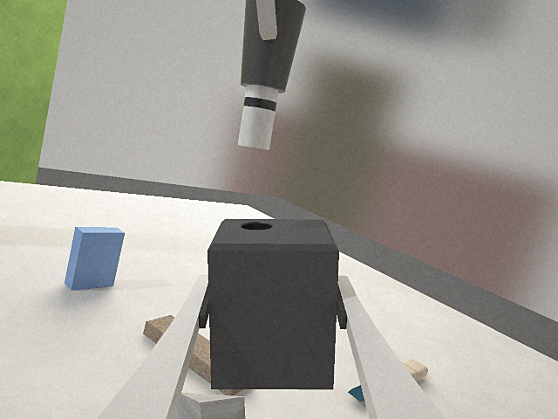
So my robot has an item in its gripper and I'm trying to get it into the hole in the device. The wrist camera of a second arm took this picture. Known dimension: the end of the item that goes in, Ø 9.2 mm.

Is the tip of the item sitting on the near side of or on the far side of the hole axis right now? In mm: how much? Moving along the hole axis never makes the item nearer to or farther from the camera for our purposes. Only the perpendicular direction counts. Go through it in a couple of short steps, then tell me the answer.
Leading end at (253, 147), hole at (256, 225)
Gap along the axis ≈ 25.5 mm
Pushed straight in, it lands at (253, 232)
Its miss has a component of 7.1 px to the near side
Scale that way ≈ 0.84 px/mm
Offset = 7.1 / 0.84 = 8.5 mm
Final answer: 8.5 mm to the near side

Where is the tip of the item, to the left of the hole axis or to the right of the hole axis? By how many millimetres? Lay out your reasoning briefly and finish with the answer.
Leading end at (253, 147), hole at (256, 225)
Gap along the axis ≈ 25.5 mm
Pushed straight in, it lands at (253, 232)
Its miss has a component of 3.2 px left
Scale that way ≈ 3.22 px/mm
Offset = 3.2 / 3.22 = 1.0 mm
Final answer: 1.0 mm left
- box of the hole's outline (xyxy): [241, 222, 271, 229]
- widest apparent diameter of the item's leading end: 30 px
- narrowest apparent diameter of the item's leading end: 0 px
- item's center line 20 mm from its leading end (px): (264, 76)
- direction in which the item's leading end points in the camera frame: [-0.16, 0.98, 0.13]
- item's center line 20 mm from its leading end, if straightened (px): (253, 75)
